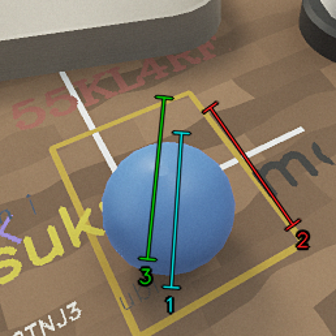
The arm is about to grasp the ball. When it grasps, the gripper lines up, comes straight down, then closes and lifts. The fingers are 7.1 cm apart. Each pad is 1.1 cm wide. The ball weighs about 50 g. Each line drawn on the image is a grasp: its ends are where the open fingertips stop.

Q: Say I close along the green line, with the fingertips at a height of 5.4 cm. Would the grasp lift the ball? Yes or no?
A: No
